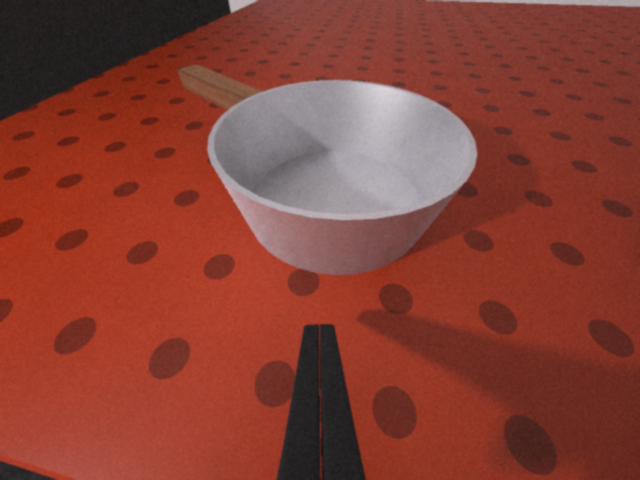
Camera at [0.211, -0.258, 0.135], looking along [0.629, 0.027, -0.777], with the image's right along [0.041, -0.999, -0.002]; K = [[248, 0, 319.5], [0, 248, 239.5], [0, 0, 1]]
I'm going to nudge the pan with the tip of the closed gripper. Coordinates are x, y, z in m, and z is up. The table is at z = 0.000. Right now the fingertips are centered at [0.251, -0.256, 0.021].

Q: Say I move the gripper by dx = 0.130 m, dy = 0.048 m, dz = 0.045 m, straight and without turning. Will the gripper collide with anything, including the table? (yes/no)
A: yes

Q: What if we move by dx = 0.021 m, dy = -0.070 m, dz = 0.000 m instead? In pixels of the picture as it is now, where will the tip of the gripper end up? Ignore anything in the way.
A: [459, 291]

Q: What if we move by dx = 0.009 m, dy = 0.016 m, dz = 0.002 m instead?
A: [286, 306]
